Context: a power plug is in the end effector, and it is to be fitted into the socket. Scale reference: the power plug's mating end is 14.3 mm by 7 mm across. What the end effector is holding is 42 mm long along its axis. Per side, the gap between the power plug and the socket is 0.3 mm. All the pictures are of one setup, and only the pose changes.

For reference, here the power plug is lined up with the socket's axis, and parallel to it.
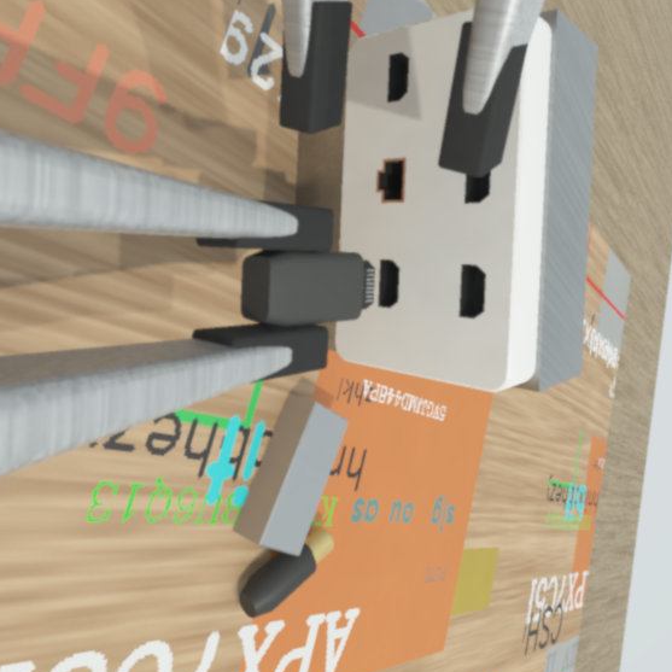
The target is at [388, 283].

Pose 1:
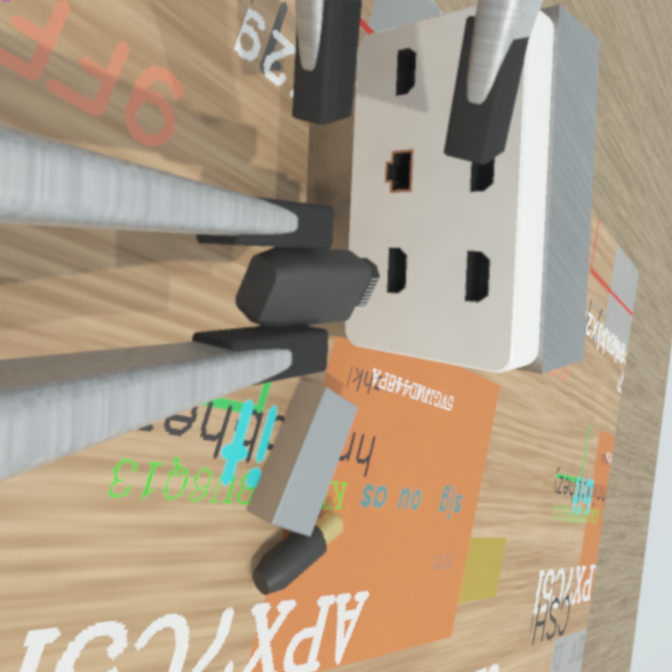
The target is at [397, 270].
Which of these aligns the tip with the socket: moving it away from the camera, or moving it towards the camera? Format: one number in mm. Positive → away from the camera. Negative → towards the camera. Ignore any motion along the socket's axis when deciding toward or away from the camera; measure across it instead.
2.1
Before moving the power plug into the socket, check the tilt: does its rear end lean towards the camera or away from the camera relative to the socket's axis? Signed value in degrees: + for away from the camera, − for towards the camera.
-1
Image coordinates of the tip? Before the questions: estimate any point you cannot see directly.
[365, 284]

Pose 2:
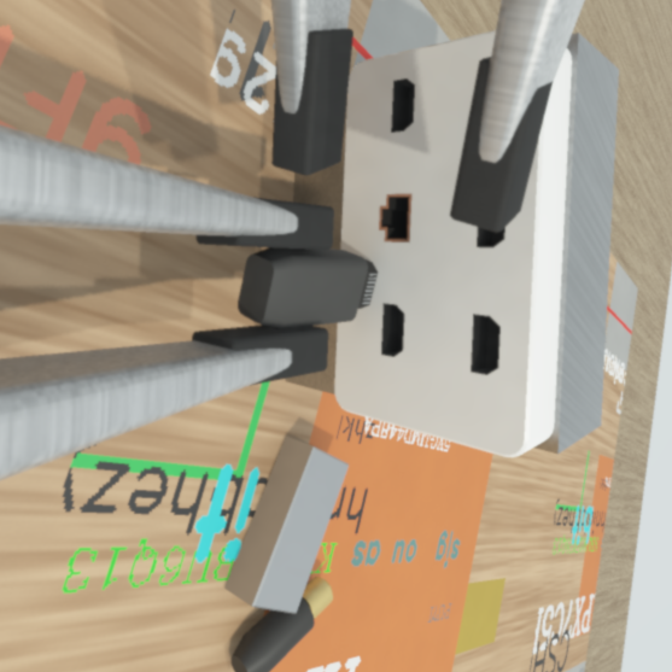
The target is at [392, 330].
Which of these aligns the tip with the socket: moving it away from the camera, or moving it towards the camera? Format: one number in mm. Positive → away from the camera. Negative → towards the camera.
-7.8
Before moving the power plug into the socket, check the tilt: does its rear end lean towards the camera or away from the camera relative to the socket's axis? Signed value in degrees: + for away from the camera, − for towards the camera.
0
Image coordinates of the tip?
[365, 284]

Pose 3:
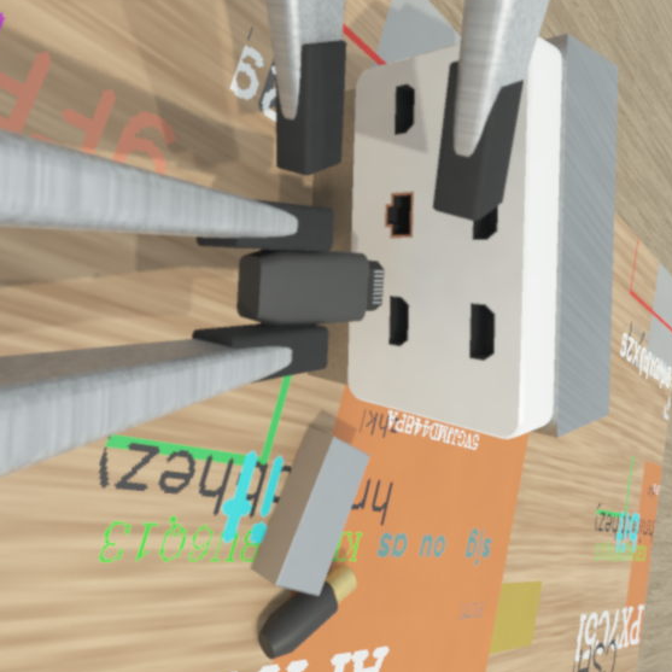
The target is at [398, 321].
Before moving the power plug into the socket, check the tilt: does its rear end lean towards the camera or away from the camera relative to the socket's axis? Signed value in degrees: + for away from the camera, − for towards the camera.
4
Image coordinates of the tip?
[375, 285]
